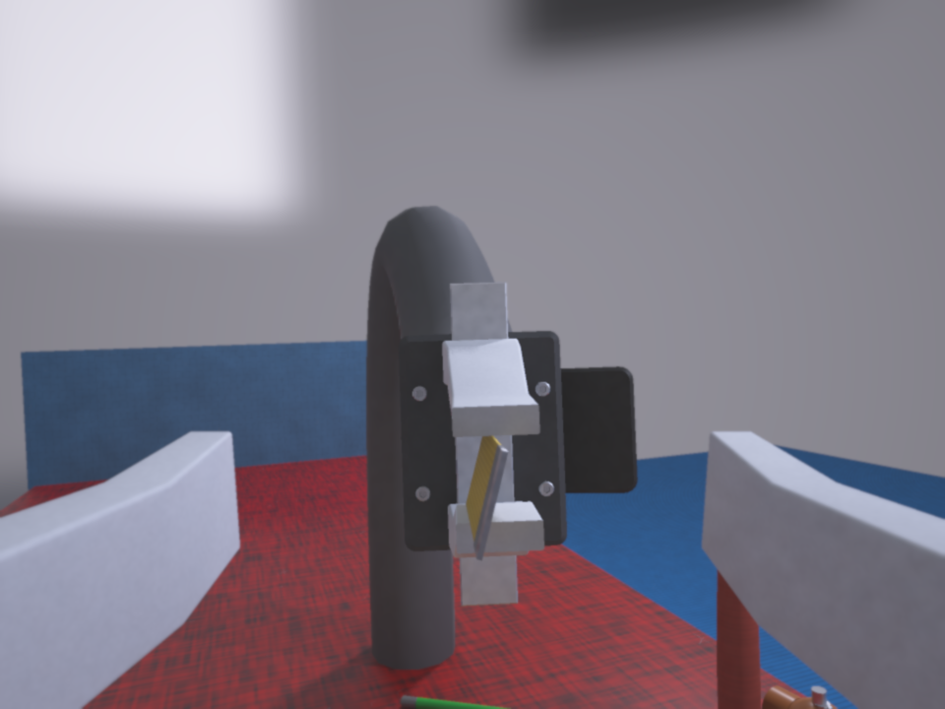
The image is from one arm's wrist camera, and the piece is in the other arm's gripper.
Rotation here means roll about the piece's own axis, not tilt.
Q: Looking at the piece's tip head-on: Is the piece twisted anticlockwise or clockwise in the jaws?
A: clockwise
